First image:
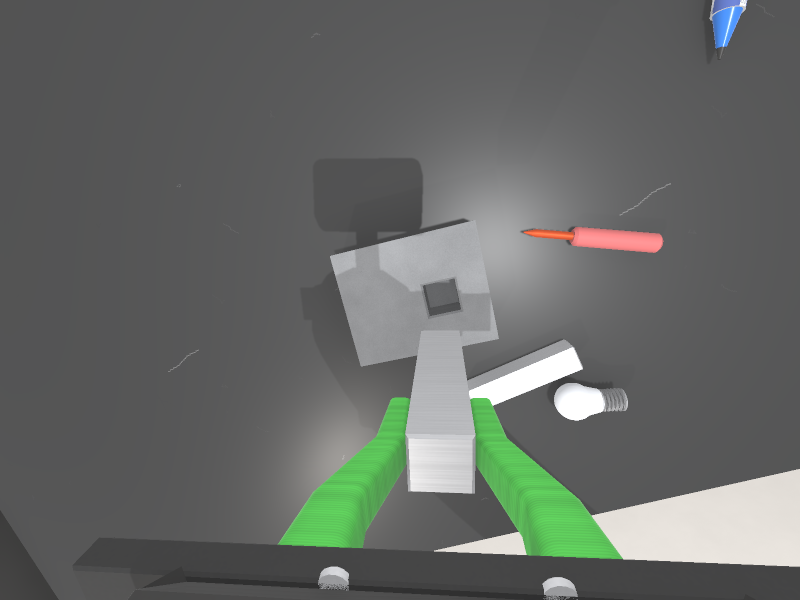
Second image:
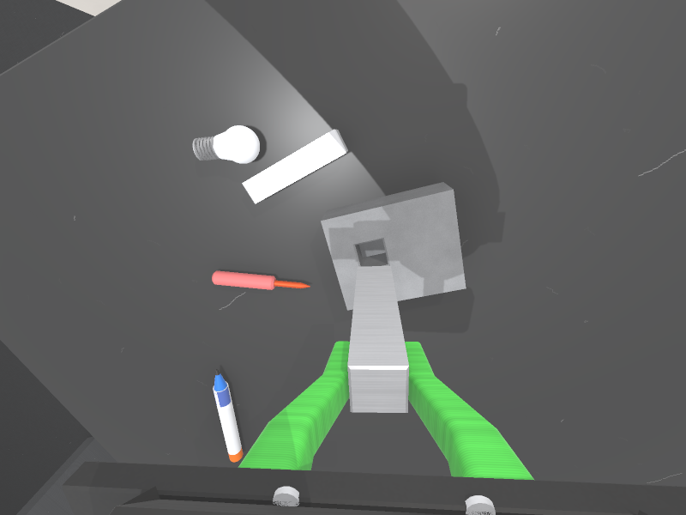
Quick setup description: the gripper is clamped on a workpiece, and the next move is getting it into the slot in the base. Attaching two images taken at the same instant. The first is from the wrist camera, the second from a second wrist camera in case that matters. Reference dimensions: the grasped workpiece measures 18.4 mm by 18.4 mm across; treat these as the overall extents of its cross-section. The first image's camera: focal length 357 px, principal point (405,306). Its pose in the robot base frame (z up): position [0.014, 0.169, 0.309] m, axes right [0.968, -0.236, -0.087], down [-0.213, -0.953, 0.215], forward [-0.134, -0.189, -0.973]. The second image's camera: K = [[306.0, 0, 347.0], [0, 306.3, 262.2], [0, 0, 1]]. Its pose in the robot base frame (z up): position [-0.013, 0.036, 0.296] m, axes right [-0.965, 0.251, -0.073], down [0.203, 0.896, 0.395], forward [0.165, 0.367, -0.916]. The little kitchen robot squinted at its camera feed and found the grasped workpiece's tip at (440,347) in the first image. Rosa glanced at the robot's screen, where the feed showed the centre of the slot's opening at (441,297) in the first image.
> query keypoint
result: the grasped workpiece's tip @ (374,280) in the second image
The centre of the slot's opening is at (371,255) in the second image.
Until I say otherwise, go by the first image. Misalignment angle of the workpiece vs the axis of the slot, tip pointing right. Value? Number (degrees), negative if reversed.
0.4
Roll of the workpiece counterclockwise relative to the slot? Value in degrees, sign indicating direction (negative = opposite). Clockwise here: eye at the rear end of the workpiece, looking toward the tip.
-11.4
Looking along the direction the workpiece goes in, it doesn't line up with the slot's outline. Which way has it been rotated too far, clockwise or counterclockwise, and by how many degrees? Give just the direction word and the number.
clockwise 11.4
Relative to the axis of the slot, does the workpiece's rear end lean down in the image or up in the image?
down
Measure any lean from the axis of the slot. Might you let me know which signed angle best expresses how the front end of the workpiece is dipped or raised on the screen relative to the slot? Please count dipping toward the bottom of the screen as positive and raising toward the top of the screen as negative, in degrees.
-2.9°
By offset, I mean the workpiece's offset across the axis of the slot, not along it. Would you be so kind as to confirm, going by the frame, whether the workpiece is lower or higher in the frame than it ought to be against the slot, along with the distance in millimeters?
Lower, 11.8 mm
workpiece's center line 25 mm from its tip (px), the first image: (440,369)
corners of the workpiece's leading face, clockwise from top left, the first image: (423,331), (457,331), (457,363), (424,363)
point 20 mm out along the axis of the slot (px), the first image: (442,304)
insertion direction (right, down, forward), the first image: [0.09, -0.21, 0.97]
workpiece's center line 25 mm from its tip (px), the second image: (375,301)
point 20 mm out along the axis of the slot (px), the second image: (371,265)
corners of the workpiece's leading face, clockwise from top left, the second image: (359,267), (389,266), (389,293), (360,294)
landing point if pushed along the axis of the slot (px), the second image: (373,241)
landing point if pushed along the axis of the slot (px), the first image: (439,314)
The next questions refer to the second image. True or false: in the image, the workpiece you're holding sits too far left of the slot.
False
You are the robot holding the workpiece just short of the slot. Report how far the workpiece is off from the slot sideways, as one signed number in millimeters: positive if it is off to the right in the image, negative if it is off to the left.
+1.6 mm
